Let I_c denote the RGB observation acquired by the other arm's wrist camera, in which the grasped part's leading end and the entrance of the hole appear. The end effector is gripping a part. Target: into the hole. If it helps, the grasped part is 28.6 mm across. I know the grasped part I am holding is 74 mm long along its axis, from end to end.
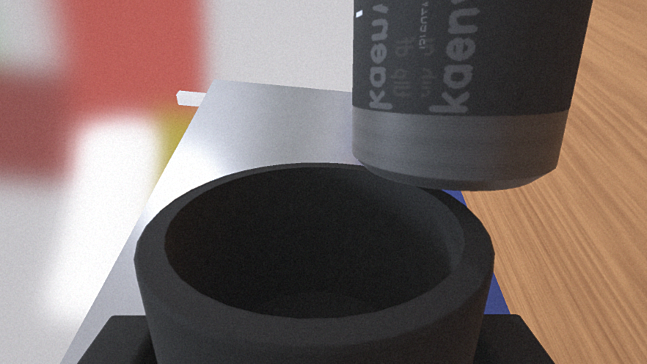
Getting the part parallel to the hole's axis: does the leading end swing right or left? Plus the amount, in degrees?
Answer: left, 1°
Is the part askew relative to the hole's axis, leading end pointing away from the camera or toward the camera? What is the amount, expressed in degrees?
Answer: toward, 3°
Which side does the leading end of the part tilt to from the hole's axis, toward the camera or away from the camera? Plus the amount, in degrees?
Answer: toward, 3°
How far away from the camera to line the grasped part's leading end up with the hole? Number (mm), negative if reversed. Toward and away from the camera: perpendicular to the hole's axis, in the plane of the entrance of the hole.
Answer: -14.5
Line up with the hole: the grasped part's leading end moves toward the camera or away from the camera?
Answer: toward
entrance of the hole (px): (313, 213)
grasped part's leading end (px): (443, 164)
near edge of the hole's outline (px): (265, 314)
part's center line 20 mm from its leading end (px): (457, 24)
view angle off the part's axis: 75°
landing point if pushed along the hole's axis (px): (440, 182)
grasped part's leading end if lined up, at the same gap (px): (313, 192)
